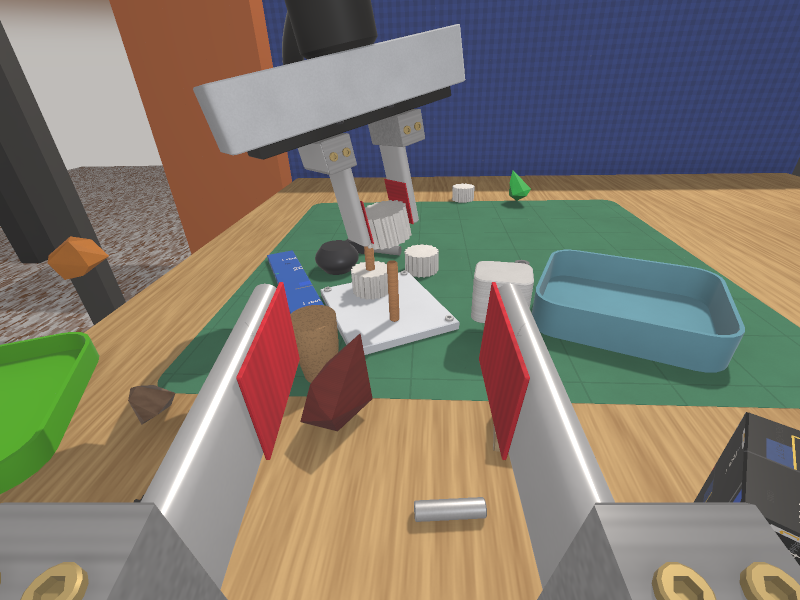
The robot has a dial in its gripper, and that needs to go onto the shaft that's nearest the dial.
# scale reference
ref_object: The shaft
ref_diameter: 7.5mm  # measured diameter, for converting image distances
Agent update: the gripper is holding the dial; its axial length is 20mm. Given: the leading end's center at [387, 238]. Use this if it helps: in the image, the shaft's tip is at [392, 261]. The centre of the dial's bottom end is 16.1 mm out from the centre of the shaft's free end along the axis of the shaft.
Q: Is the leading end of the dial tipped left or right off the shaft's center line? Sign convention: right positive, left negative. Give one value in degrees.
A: 10

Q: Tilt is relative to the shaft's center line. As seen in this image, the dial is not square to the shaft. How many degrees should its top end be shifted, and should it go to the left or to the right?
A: 10 degrees, to the right

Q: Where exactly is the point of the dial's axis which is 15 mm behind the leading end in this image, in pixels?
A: [382, 217]

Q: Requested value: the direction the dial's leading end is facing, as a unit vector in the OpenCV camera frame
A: [0.20, 0.82, 0.54]

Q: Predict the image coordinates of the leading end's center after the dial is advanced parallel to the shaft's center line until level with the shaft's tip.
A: [388, 260]
